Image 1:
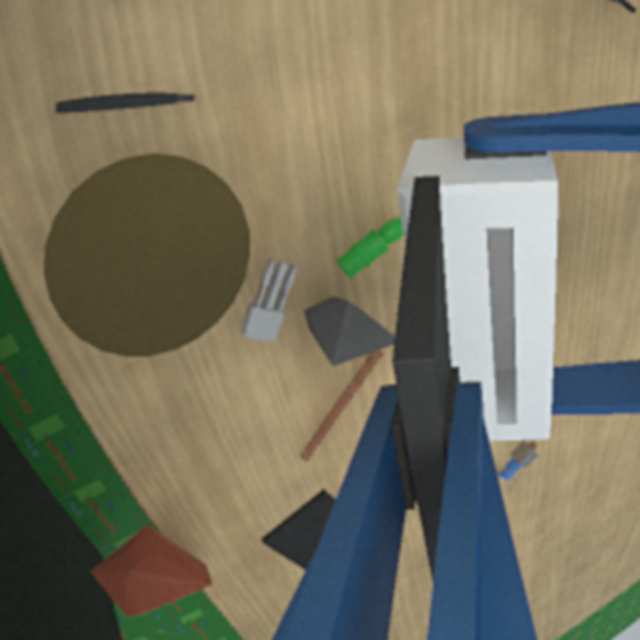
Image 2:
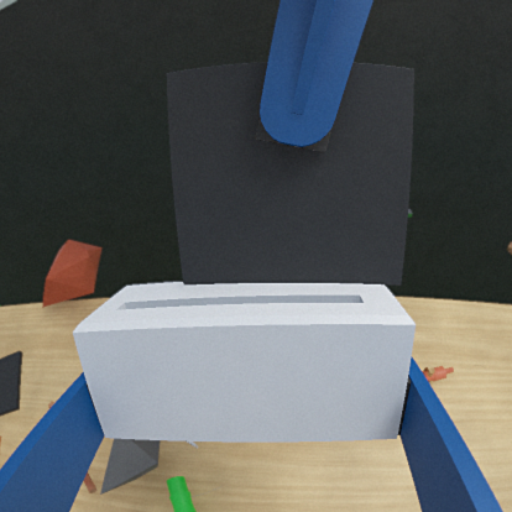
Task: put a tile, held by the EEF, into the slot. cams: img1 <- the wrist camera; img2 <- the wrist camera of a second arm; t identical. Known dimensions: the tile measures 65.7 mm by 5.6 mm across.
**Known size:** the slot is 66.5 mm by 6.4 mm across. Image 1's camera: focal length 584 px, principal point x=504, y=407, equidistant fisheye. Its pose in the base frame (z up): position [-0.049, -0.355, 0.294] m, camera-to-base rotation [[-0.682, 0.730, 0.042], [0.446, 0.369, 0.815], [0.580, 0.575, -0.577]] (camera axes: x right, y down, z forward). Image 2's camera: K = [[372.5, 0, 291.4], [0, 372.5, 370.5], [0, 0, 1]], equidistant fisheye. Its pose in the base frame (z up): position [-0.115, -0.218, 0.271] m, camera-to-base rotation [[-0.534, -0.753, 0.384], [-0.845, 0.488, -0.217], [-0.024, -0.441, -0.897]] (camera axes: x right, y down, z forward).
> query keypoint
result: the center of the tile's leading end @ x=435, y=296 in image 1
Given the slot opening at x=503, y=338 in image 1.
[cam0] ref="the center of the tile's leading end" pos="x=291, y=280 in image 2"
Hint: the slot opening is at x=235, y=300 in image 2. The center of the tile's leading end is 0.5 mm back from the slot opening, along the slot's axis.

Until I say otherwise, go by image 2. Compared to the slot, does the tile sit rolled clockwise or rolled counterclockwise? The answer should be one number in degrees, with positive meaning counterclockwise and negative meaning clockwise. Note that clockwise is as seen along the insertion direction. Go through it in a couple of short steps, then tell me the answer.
Across its leading end, its midline runs from x=186, y=282 to x=398, y=282
Matched to the slot, that would run from x=185, y=283 to x=398, y=281
So it's rolled about 2° clockwise
=> -2
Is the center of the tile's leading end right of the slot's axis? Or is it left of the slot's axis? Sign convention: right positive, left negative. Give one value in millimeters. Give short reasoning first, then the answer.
Leading end at x=291, y=280, slot at x=235, y=300
Gap along the axis ≈ 0.5 mm
Pushed straight in, it lands at x=291, y=281
Its miss has a component of 56.8 px right
Scale that way ≈ 3.56 px/mm
Offset = 56.8 / 3.56 = 16.0 mm
=> 16.0
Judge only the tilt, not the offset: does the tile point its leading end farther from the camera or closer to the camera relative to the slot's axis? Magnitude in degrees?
Farther, 3°
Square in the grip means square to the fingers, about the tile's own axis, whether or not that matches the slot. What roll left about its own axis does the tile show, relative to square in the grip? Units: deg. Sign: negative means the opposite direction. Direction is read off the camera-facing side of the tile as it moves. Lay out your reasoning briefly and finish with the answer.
Across its leading end, its midline runs from x=186, y=282 to x=398, y=282
Square in the fingers, that would run from x=185, y=283 to x=398, y=281
So it's rolled about 2° left
=> 2
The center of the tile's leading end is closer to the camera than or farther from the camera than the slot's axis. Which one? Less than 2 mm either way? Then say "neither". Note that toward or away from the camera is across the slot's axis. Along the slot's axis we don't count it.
Farther
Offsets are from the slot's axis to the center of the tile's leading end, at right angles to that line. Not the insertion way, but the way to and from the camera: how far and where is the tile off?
15.5 mm too far from the camera
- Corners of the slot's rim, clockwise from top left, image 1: x=486, y=228, x=513, y=227, x=517, y=424, x=496, y=424
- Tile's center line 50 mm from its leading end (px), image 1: x=433, y=446
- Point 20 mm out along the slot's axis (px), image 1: x=505, y=390
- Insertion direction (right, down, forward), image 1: [-0.02, -0.71, 0.71]
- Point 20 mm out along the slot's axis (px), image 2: x=230, y=224
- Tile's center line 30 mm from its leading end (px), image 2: x=290, y=180
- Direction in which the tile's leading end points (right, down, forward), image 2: [0.01, 0.84, 0.54]
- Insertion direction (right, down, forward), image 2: [0.01, 0.87, 0.49]
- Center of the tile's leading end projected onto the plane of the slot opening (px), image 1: x=436, y=295
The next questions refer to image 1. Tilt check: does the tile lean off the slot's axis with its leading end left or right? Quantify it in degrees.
Left, 3°
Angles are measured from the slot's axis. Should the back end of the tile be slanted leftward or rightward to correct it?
It should be slanted leftward.
